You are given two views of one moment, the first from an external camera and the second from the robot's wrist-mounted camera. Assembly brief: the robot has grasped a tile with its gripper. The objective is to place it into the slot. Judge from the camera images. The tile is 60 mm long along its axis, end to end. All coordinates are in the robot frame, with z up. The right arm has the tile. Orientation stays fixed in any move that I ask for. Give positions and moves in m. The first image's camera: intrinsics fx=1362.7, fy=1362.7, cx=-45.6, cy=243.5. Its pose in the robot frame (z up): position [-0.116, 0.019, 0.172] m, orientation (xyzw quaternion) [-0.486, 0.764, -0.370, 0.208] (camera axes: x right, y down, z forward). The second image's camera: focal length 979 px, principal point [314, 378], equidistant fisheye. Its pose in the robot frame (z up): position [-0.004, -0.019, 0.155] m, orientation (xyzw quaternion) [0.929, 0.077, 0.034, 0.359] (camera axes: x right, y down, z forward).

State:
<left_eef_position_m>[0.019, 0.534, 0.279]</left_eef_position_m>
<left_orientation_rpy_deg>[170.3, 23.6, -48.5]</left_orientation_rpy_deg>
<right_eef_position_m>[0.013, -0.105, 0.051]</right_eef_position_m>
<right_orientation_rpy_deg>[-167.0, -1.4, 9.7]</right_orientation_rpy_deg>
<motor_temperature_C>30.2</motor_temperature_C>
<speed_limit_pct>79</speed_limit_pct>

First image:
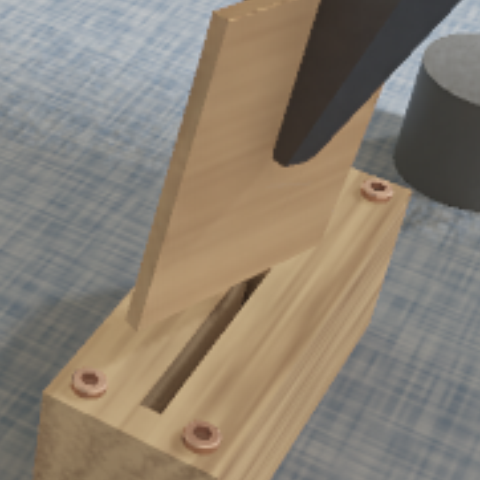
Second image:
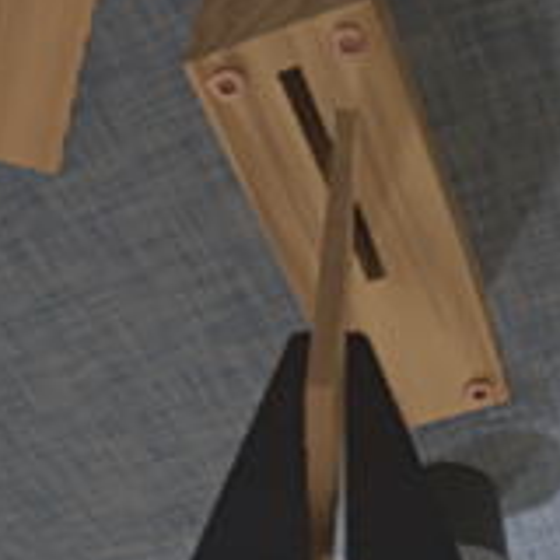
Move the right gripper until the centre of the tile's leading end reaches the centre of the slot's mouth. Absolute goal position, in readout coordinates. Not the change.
[0.011, -0.102, 0.042]
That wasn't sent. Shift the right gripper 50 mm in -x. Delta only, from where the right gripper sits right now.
[-0.050, 0.000, 0.000]
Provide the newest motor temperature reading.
30.2 C
